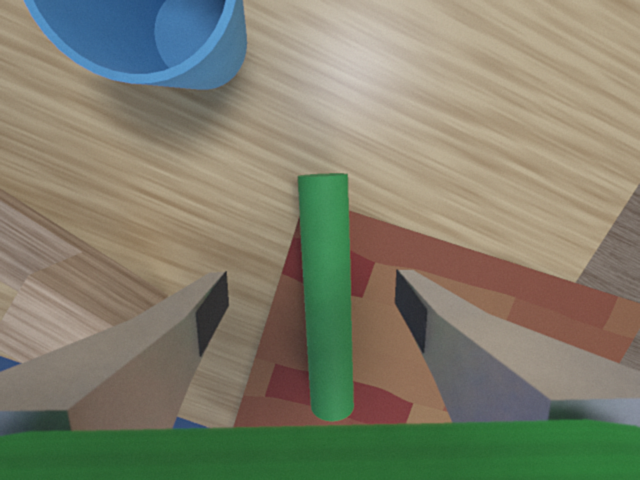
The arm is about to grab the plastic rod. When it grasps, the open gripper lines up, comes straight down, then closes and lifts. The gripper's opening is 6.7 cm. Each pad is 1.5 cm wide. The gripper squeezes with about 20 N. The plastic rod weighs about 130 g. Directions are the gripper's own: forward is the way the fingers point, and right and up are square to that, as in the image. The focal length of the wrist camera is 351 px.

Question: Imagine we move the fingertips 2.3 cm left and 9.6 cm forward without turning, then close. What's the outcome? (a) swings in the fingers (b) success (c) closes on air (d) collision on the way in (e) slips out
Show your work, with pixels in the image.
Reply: Open fingertips: [226, 235] and [327, 234]
Their height above the table: 1.7 cm
Way in: a finger hits the plastic rod at [328, 250].
Answer: d
